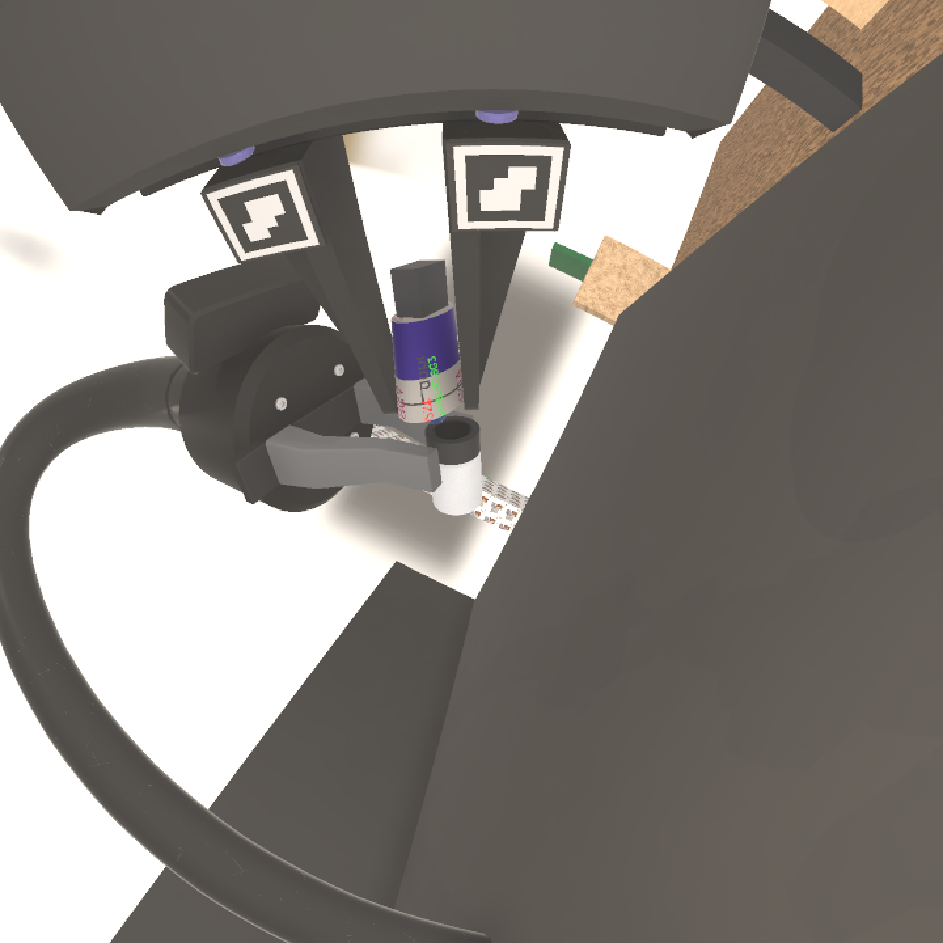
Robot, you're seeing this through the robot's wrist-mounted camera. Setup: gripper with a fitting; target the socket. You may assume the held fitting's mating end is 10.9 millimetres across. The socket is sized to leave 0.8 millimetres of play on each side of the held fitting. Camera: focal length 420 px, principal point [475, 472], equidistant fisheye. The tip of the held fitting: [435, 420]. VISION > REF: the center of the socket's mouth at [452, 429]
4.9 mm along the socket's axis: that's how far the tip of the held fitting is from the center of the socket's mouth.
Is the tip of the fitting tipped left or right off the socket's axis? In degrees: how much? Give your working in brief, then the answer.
Tip at [435, 420]
50 mm back along its center line: [418, 264]
If it were straight, that would be at [422, 263]
The difference has a component of 4.5 px left
At about 3.67 px/mm, that's 4.5 / 3.67 = 1.2 mm
Its back end leans asin(1.2 / 50) = 1° that way, so its tip points right
Final answer: right, 1 degree

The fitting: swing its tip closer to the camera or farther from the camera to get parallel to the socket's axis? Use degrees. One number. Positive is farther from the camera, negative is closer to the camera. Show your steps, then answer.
If it were straight, the fitting would be seen about 62° from end-on
It's seen about 60° from end-on
Its back end leans 62 - 60 = 2° closer to the camera, so its tip points farther from the camera
Final answer: -2

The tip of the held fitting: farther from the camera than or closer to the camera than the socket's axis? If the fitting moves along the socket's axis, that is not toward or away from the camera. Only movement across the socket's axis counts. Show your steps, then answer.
Tip at [435, 420], socket at [452, 429]
Gap along the axis ≈ 4.9 mm
Pushed straight in, it lands at [437, 433]
Its miss has a component of 3.4 px closer to the camera
Scale that way ≈ 1.51 px/mm
Offset = 3.4 / 1.51 = 2.3 mm
Final answer: closer
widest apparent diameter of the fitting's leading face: 14 px
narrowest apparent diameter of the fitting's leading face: 7 px
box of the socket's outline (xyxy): [433, 420, 470, 438]
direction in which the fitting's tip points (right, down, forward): [0.06, 0.79, 0.60]
